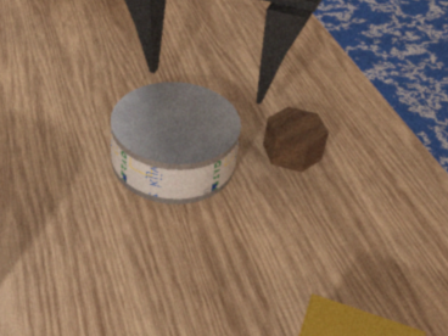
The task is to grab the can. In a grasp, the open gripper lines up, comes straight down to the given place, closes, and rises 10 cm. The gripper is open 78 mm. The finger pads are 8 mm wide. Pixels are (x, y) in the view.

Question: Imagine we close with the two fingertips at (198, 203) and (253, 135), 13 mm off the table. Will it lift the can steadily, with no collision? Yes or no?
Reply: No
